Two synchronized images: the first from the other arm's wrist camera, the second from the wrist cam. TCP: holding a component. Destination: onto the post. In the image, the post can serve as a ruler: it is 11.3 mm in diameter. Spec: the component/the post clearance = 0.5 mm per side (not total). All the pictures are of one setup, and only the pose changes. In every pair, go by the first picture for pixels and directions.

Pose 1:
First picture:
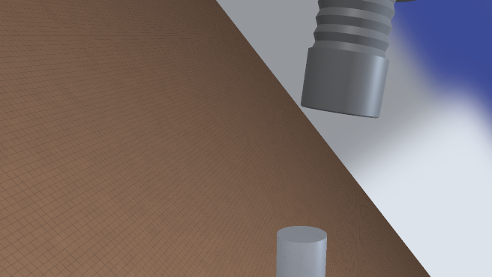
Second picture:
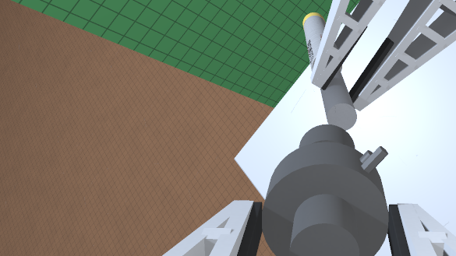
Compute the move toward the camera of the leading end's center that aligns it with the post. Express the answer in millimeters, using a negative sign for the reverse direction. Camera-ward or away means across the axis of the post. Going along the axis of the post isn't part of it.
+3.6
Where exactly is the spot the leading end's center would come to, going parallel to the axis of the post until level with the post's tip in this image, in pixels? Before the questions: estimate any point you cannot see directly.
(333, 229)
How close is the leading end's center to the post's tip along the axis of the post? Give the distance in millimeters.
27.2 mm

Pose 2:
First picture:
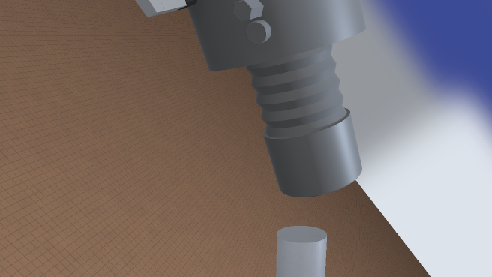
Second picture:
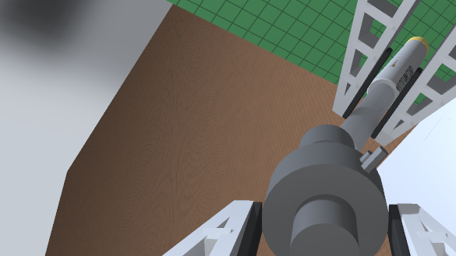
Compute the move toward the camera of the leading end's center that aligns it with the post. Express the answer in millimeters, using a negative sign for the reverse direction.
-5.5
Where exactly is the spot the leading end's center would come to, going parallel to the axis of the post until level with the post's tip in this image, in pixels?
(318, 243)
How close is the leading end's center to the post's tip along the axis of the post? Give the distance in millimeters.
14.2 mm

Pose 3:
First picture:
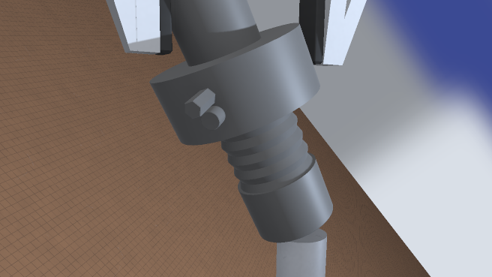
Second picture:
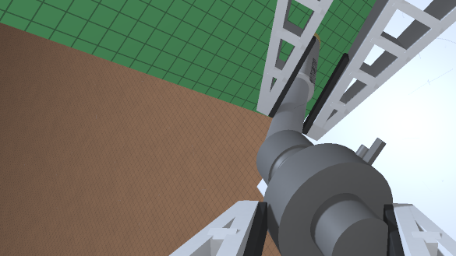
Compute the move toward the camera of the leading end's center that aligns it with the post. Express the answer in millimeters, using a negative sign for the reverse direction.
-0.6
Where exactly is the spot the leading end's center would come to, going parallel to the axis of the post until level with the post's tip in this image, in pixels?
(295, 234)
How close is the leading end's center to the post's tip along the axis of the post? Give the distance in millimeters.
3.7 mm

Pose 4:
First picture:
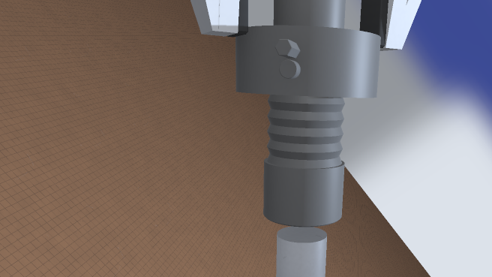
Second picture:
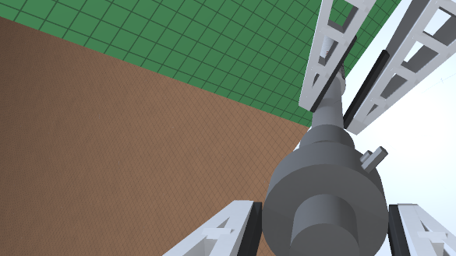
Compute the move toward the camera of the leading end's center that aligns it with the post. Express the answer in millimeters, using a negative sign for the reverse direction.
0.0
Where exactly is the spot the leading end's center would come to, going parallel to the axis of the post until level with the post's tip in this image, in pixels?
(302, 233)
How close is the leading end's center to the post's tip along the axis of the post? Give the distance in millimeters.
4.5 mm

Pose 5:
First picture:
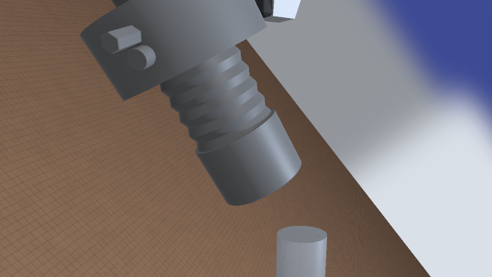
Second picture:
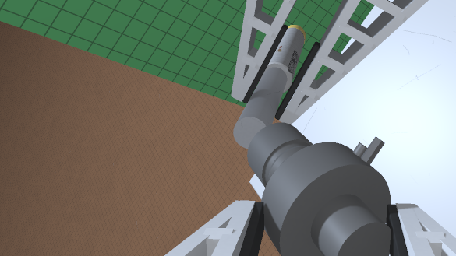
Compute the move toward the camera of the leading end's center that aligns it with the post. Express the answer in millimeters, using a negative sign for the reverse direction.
-4.6
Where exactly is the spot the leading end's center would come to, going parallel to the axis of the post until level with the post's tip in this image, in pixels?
(263, 240)
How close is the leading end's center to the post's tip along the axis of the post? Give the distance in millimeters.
13.0 mm

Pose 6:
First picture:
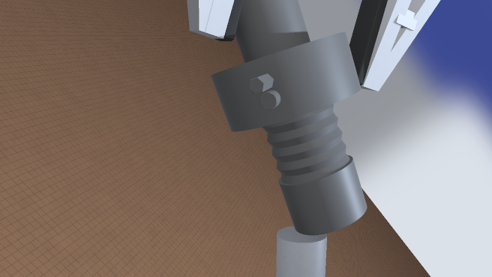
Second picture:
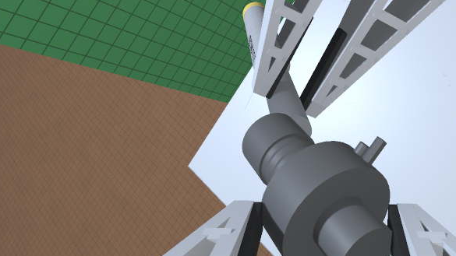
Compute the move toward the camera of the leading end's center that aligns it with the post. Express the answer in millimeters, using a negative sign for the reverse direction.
+3.6
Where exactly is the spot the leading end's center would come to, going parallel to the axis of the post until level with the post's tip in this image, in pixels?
(330, 229)
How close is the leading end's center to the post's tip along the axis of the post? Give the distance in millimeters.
3.0 mm
